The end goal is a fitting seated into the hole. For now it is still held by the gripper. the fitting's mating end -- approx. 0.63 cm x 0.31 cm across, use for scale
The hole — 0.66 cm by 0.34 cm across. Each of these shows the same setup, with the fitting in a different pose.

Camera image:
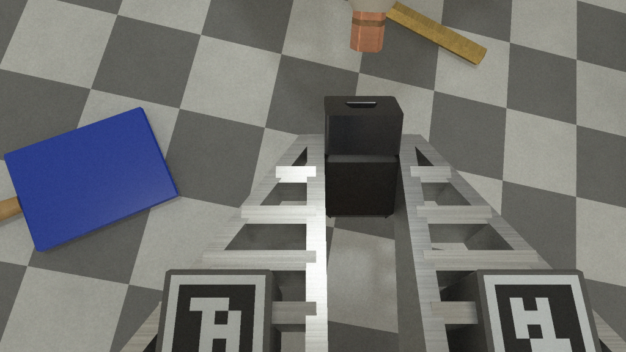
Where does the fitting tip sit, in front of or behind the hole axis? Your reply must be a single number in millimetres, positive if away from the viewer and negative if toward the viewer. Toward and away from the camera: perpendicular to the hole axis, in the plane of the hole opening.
2

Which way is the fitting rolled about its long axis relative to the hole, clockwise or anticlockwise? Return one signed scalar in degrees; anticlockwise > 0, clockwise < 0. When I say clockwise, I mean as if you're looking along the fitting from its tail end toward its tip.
0.0
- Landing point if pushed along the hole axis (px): (363, 102)

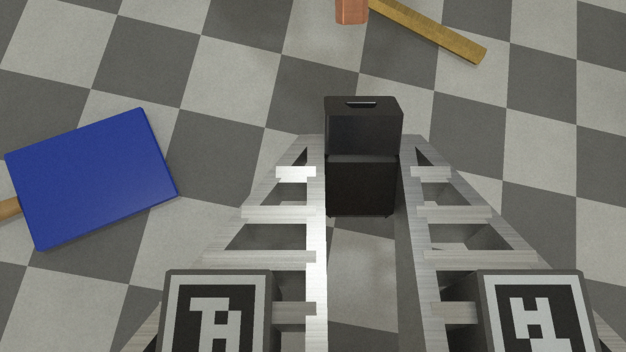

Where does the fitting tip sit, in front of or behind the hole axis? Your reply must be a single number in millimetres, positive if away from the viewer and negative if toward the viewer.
3

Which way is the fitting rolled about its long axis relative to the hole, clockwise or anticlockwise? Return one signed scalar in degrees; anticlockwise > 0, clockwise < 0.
0.0
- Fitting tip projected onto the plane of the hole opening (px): (349, 99)

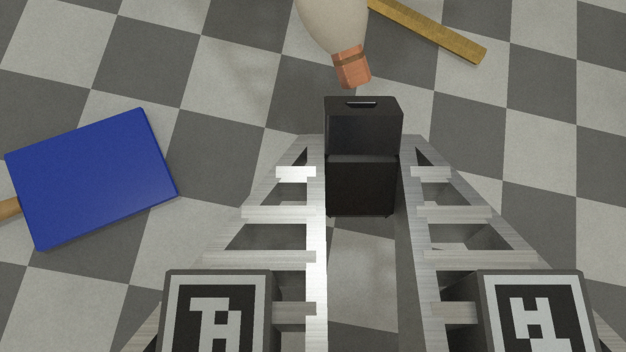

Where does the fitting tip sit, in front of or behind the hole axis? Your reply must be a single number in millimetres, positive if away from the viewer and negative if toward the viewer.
-1

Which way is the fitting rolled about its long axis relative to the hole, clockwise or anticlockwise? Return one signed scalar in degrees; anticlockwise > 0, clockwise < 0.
8.4
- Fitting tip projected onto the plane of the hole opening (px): (357, 106)

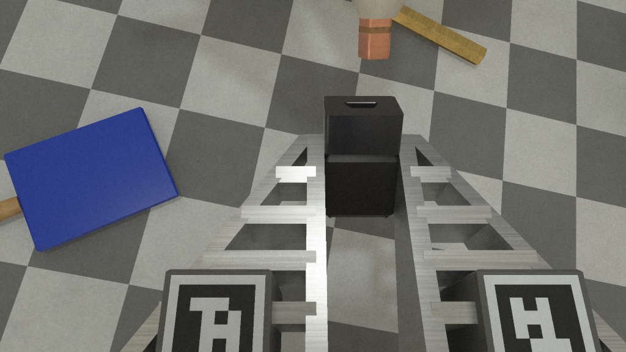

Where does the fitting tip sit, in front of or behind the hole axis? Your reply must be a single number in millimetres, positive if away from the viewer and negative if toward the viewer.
0

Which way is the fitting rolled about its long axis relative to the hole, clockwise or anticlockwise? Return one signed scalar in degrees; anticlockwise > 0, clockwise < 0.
12.4
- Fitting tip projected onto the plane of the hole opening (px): (372, 105)

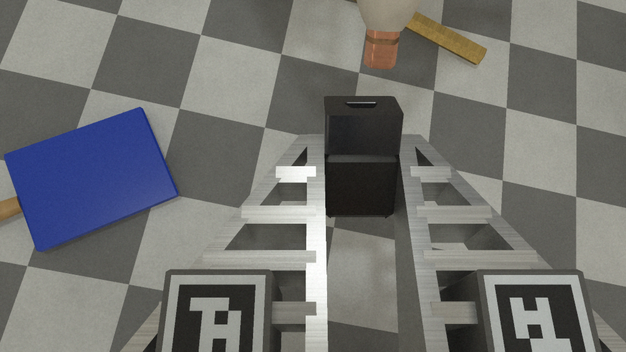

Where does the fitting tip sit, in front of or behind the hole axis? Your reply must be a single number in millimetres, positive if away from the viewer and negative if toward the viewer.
3

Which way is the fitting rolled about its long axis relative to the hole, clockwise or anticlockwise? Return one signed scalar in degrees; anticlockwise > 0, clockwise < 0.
-2.6
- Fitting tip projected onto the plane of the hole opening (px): (377, 101)

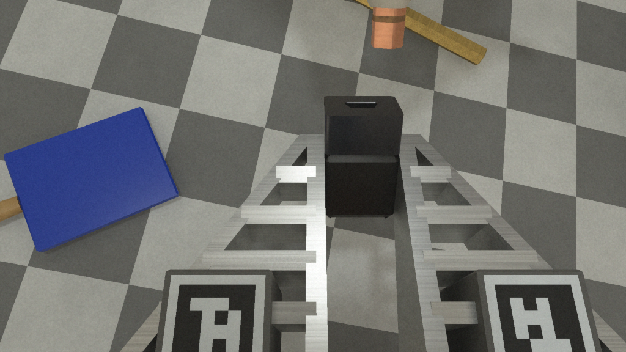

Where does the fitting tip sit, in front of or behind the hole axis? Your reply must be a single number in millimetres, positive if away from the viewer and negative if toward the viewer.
2

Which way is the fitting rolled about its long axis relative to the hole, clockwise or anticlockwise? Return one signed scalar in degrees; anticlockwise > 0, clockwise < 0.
-24.3
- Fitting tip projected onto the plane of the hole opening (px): (380, 102)

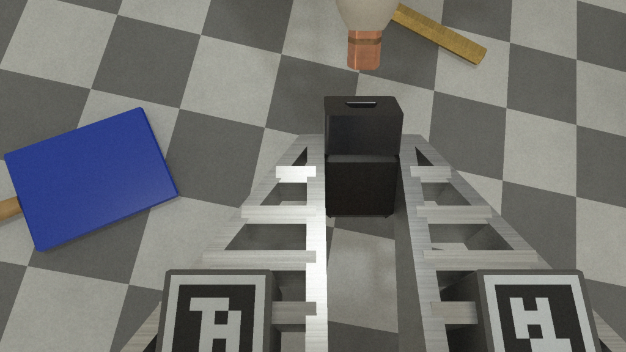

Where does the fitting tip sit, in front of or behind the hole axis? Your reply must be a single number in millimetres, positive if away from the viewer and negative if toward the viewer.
0

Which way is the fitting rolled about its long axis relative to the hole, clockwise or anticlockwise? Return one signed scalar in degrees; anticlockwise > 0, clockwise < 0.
0.0
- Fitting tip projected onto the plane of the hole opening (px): (361, 105)

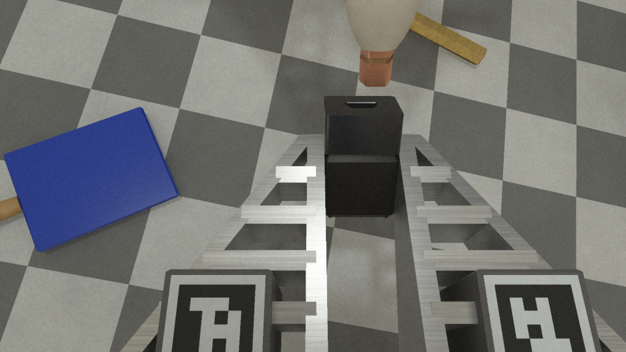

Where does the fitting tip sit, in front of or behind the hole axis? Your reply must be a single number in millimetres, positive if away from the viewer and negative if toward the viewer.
1

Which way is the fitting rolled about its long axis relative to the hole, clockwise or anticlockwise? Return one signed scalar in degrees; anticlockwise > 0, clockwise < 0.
0.0
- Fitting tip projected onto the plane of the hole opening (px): (373, 104)
